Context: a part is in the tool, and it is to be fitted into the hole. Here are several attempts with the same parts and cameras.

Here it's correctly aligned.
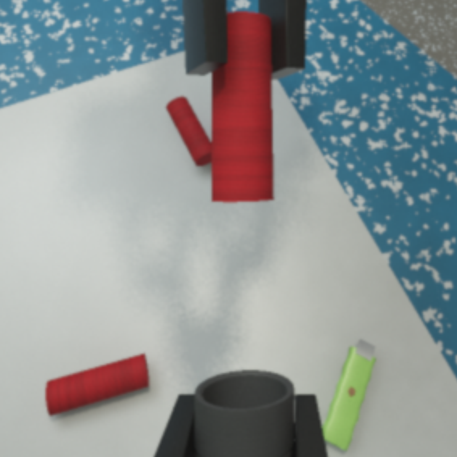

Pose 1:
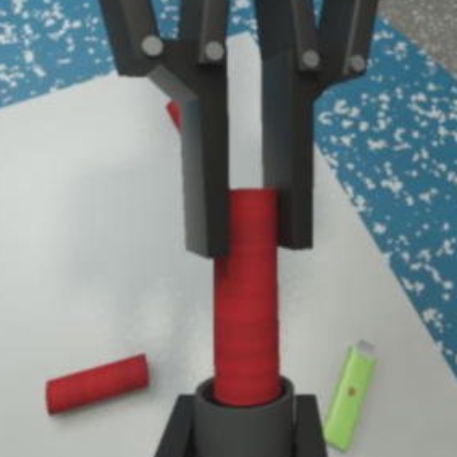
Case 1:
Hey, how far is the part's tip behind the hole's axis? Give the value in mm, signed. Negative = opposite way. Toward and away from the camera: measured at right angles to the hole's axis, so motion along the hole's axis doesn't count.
-2
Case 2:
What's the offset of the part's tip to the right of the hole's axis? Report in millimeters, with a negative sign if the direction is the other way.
1
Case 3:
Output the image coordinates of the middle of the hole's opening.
(244, 388)

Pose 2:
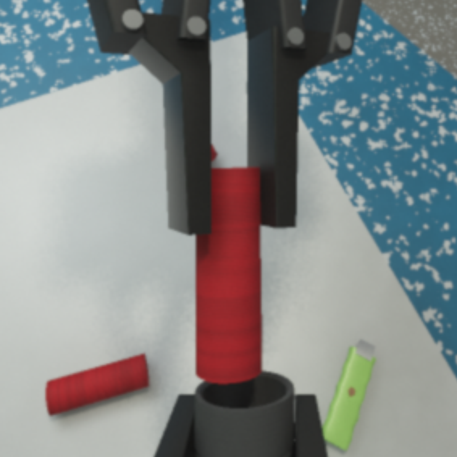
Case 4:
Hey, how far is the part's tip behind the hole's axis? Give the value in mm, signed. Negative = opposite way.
-4
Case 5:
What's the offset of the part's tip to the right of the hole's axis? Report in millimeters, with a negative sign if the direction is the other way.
-4
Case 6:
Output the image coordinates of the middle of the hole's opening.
(244, 388)

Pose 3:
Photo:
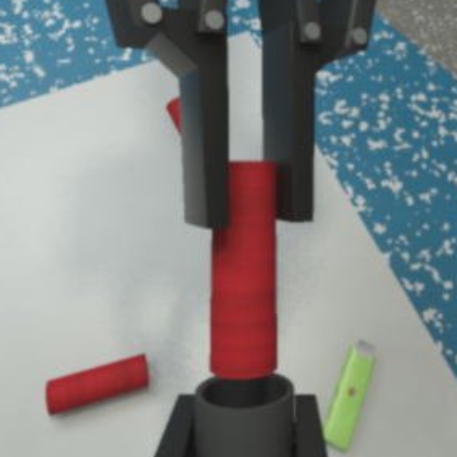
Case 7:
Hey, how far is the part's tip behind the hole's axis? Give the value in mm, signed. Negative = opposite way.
-6
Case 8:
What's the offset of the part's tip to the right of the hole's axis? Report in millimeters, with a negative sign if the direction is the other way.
0
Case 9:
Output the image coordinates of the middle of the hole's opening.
(244, 388)

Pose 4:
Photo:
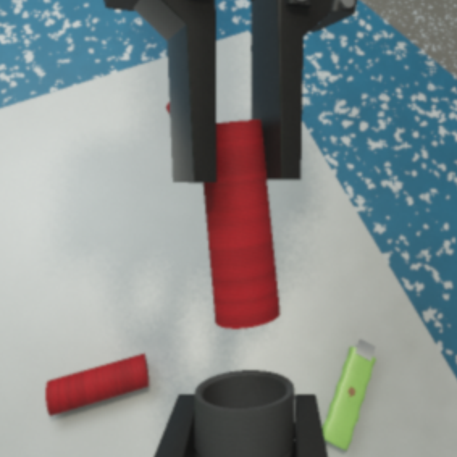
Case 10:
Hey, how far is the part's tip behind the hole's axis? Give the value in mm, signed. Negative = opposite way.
-2
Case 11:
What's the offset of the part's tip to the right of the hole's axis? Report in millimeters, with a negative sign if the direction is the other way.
1
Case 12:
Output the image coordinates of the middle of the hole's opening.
(244, 388)

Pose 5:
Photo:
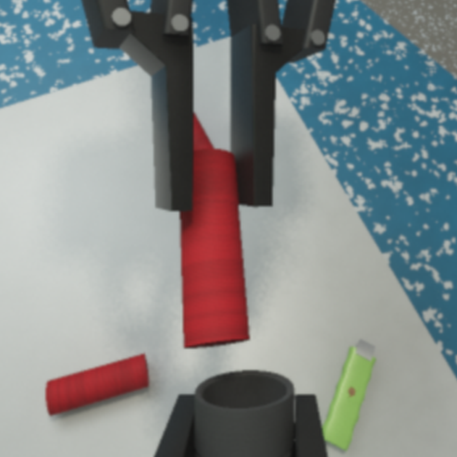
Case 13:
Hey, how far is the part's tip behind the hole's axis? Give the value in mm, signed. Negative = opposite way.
-3
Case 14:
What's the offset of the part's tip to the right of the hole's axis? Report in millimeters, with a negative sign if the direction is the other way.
-7
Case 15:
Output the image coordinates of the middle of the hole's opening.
(244, 388)

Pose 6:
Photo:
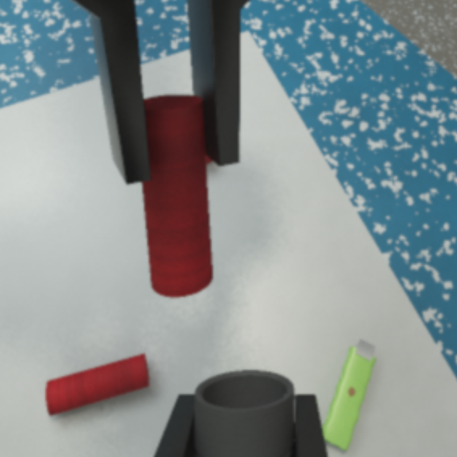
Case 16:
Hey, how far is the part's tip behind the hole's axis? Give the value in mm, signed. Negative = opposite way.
8
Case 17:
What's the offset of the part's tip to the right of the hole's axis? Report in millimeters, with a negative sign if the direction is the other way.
-16
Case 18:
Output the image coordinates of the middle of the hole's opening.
(244, 388)

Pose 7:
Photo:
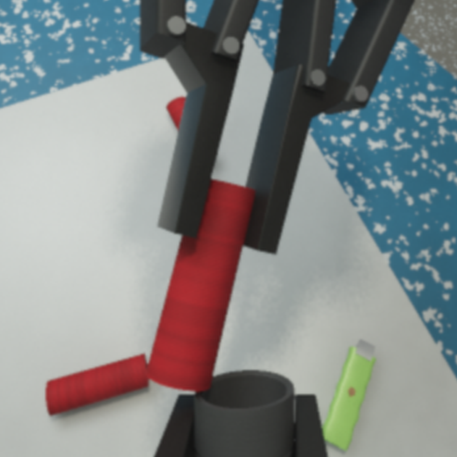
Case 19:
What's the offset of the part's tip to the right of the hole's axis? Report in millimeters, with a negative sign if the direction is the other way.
-17
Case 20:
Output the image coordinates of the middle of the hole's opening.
(244, 388)
